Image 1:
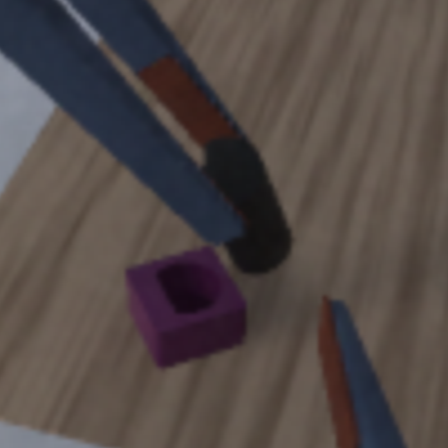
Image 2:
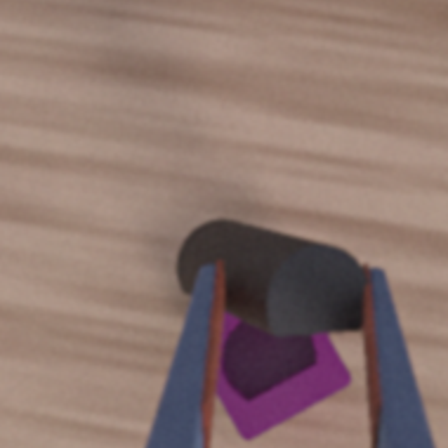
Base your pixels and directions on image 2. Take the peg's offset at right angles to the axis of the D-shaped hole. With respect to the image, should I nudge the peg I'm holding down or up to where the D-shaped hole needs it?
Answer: down
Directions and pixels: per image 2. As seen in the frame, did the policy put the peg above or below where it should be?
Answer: Above
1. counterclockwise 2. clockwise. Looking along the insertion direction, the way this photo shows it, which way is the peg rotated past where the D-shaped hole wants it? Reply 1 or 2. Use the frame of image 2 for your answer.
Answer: 2
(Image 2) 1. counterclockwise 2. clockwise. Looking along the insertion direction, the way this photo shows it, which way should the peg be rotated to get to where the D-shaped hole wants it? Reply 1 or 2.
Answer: 1
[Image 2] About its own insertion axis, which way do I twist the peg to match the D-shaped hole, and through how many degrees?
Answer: Counterclockwise, through 30 degrees.
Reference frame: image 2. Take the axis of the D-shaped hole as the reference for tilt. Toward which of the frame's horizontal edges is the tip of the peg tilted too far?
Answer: Toward the top edge
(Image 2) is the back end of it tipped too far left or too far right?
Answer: right
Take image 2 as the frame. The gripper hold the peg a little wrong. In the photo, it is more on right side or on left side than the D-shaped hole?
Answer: Left side
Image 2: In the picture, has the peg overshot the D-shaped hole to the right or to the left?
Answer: It has overshot to the left.
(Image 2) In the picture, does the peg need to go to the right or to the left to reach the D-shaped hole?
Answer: It needs to go to the right.
